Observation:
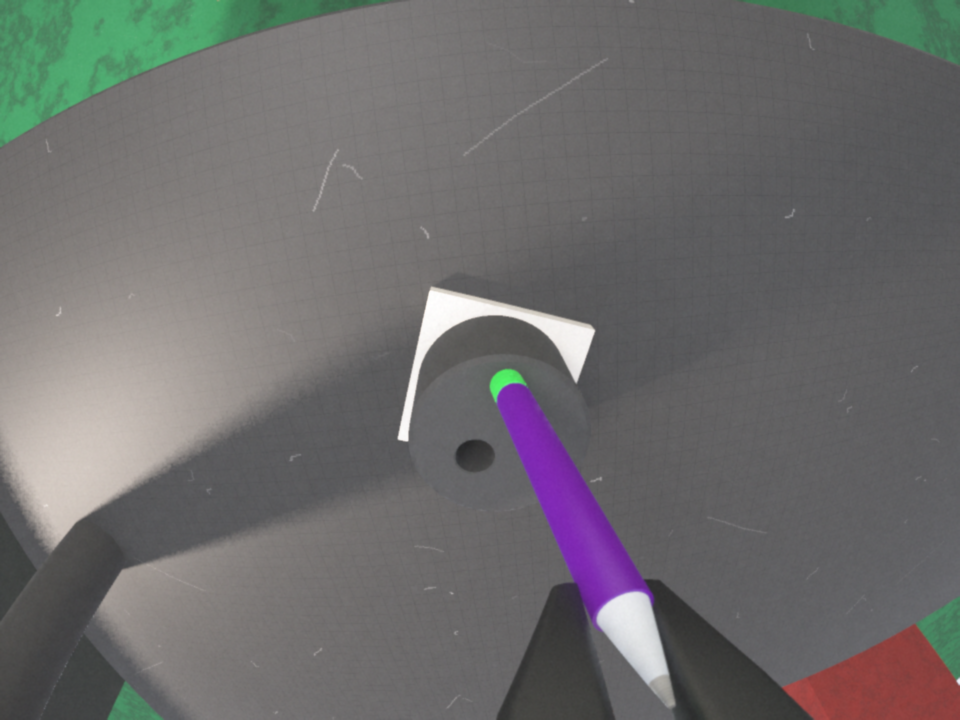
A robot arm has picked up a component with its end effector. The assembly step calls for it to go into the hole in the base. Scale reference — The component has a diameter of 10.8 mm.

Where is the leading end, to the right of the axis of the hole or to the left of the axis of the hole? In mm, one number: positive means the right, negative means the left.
13.1

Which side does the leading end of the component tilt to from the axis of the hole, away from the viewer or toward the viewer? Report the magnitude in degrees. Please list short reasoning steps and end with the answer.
Leading end at (506, 383)
50 mm back along its center line: (550, 468)
If it were straight, that would be at (525, 475)
The difference has a component of 2.0 px toward the viewer
At about 3.47 px/mm, that's 2.0 / 3.47 = 0.6 mm
Its rear end leans asin(0.6 / 50) = 1° that way, so its leading end points away from the viewer
Answer: away, 1 degree

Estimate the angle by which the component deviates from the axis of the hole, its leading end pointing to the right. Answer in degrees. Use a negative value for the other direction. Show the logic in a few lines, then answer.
Leading end at (506, 383)
50 mm back along its center line: (550, 468)
If it were straight, that would be at (525, 475)
The difference has a component of 25.8 px to the right
At about 4.31 px/mm, that's 25.8 / 4.31 = 6.0 mm
Its rear end leans asin(6.0 / 50) = 7° that way, so its leading end points to the left
Answer: -7

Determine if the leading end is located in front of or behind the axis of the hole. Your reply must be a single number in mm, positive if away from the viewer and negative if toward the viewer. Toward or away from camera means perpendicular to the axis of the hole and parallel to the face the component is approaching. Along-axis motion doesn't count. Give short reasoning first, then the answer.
Leading end at (506, 383), hole at (475, 457)
Gap along the axis ≈ 0.7 mm
Pushed straight in, it lands at (506, 383)
Its miss has a component of 70.0 px toward the viewer
Scale that way ≈ 2.6 px/mm
Offset = 70.0 / 2.6 = 26.9 mm
Answer: -26.9
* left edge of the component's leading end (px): (492, 386)
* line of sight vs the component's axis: 26 degrees
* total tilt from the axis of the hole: 7 degrees
